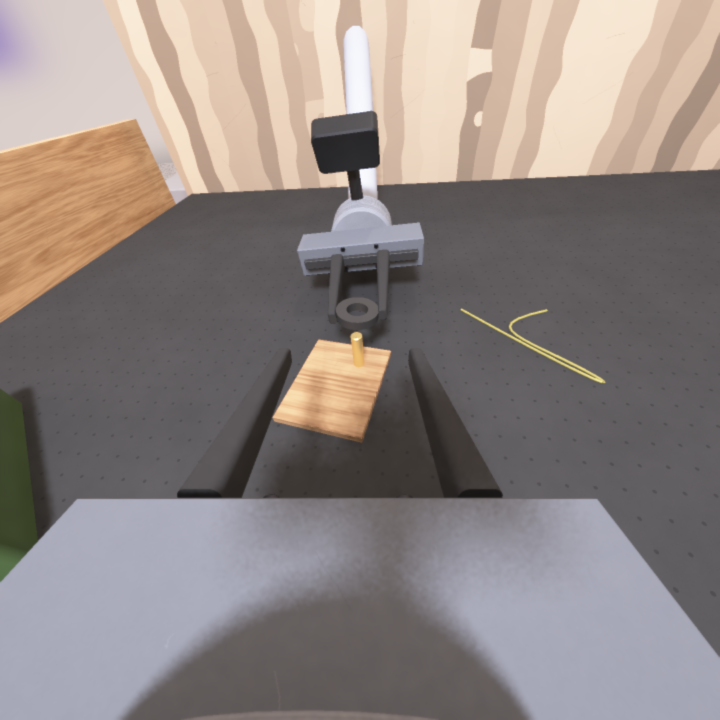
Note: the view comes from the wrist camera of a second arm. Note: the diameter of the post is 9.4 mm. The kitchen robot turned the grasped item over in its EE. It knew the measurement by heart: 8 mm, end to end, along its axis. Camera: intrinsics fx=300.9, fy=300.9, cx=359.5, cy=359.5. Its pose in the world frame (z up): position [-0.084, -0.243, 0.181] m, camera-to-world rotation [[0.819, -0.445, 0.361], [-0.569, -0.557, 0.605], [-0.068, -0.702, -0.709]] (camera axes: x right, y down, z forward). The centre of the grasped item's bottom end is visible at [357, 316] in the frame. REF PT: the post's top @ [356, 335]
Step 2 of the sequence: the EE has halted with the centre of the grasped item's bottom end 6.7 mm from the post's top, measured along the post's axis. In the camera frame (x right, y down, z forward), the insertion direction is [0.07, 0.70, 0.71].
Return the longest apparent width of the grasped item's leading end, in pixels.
42 px
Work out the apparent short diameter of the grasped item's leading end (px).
25 px
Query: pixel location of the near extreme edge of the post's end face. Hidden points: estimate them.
[356, 338]
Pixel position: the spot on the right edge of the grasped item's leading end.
[378, 316]
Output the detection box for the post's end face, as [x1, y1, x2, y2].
[351, 332, 361, 338]
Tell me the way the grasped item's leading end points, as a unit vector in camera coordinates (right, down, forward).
[0.00, 0.70, 0.71]
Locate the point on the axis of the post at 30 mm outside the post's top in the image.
[353, 304]
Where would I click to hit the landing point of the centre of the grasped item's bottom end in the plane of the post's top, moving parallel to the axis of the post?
[357, 323]
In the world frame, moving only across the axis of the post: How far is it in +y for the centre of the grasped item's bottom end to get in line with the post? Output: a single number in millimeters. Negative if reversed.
-11.9
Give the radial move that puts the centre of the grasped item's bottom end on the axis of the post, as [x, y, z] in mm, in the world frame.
[-9.8, -11.9, 0.0]
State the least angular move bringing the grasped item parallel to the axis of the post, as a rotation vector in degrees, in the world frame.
[-2, -3, 0]
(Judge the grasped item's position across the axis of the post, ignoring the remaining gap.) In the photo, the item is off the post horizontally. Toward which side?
The right side
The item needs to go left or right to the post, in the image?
Left
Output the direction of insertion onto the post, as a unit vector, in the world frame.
[0.00, 0.00, -1.00]
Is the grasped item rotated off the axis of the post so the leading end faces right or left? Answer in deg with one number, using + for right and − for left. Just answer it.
-4
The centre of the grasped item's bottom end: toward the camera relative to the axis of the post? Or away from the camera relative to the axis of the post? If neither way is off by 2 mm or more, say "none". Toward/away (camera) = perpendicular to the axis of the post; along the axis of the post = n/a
away
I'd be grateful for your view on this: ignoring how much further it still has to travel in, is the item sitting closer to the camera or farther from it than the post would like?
farther
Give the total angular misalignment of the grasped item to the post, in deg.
4°
